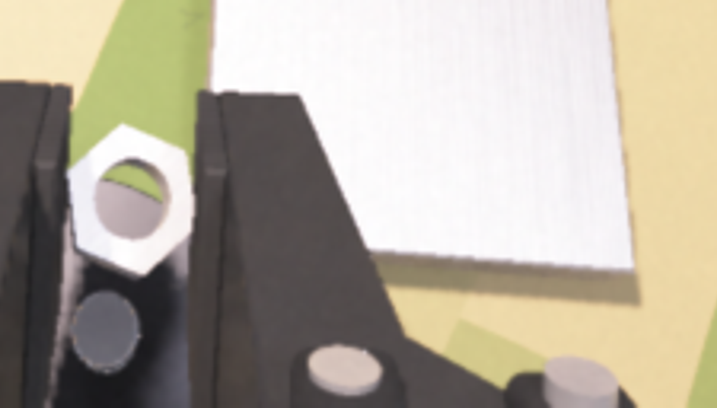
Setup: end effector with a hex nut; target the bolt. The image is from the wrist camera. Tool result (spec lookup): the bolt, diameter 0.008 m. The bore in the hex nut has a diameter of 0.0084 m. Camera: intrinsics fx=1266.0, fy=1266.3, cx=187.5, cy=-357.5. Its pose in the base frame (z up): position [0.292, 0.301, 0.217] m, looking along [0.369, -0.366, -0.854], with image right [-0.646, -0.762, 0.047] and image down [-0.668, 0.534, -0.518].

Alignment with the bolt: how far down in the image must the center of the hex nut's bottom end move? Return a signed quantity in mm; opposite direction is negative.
+11
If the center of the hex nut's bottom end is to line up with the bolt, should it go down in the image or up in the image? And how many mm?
down, 11 mm
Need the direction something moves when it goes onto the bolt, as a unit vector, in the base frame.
[0.00, 0.00, -1.00]
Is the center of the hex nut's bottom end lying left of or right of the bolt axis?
right
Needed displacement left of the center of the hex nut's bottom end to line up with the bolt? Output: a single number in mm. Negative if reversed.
+2
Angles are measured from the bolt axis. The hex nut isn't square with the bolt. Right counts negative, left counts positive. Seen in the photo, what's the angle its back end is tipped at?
-6°
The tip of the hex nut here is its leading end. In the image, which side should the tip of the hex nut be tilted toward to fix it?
Right
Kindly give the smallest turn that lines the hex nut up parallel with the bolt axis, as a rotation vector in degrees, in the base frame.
[-4, 4, 0]
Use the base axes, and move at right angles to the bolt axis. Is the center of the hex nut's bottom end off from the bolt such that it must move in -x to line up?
yes
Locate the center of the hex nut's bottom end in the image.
(125, 206)
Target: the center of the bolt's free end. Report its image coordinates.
(104, 329)
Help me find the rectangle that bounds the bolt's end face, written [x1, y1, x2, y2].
[71, 292, 137, 367]
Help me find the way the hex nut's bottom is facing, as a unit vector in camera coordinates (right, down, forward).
[-0.15, 0.51, 0.85]
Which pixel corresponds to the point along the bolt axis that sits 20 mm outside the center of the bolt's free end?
(103, 318)
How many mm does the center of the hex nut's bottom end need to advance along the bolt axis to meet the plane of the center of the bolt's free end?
Can't tell exactly when looking along the axis: roughly 2 to 19 mm. A look from the side would settle it.
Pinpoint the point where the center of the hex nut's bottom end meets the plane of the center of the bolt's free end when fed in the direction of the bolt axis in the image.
(124, 223)
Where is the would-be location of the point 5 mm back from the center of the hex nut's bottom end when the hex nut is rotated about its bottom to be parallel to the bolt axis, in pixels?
(125, 200)
